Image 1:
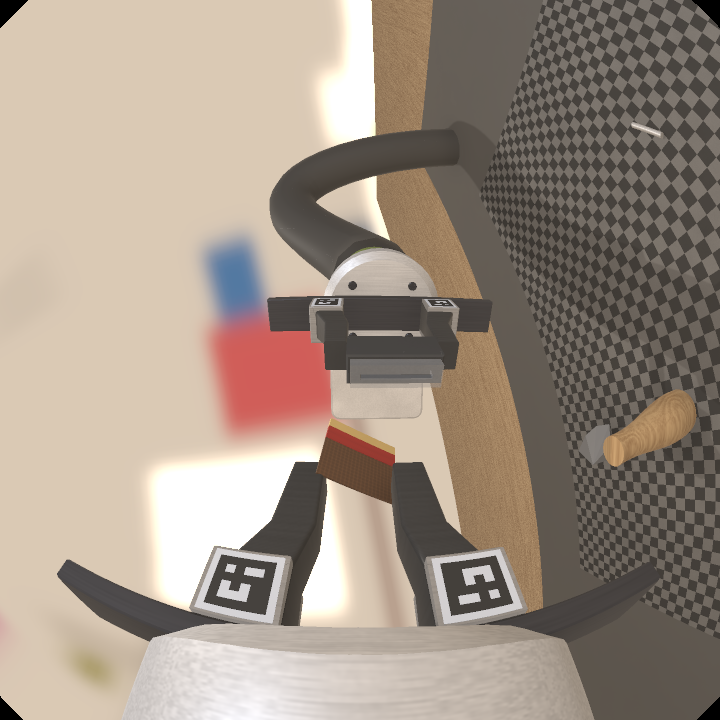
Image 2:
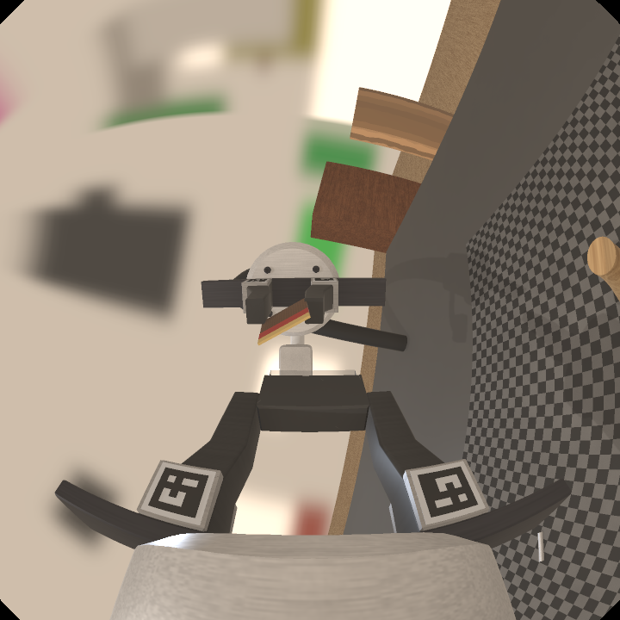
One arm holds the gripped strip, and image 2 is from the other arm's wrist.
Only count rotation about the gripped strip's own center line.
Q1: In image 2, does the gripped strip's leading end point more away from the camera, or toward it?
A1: toward
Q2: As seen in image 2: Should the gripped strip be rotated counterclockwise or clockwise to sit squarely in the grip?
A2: clockwise
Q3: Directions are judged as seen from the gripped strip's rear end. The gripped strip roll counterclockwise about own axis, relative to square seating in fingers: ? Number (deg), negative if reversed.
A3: -28
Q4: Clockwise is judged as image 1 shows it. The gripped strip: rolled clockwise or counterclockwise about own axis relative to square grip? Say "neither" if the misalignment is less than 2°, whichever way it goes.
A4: clockwise
